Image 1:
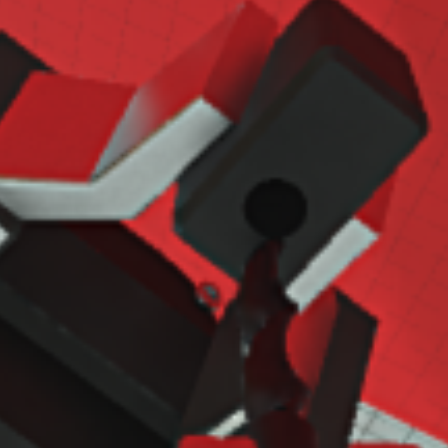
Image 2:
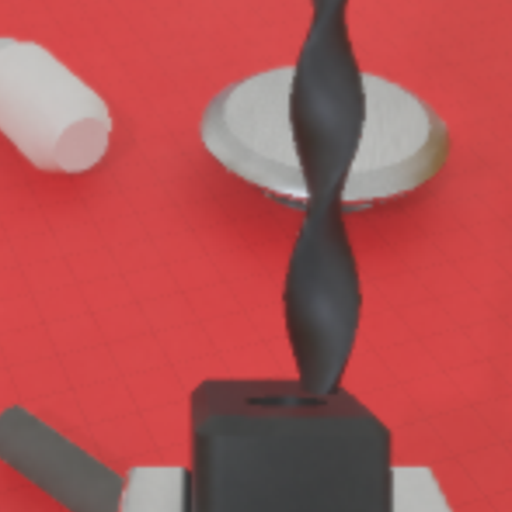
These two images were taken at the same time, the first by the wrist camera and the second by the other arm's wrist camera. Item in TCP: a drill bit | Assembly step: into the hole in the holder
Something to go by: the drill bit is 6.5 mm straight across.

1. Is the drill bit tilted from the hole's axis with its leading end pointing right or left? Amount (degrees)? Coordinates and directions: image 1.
left, 2.3°
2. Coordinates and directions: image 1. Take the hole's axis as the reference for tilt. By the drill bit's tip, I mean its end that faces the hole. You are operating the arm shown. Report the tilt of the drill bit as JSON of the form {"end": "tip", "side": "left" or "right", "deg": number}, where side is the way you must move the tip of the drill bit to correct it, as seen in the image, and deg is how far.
{"end": "tip", "side": "right", "deg": 2.3}
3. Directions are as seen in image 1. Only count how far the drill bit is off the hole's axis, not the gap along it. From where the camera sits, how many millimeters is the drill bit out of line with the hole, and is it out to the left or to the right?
1.4 mm, to the left
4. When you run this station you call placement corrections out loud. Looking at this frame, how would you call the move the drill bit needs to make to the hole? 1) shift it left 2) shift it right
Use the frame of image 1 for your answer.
2
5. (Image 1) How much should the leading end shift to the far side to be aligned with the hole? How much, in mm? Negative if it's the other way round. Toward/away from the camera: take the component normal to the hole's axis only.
-5.3
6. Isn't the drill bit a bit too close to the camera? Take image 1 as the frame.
No
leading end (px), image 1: (263, 257)
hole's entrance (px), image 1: (275, 208)
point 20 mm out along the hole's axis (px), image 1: (277, 291)
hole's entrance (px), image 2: (286, 401)
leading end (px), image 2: (319, 391)
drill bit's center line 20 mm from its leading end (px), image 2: (326, 150)
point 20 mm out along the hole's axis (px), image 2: (286, 170)
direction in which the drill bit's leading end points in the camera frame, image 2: [-0.04, 0.99, -0.14]
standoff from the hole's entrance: 1.5 mm
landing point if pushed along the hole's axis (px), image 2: (319, 409)
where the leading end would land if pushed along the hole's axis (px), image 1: (263, 252)
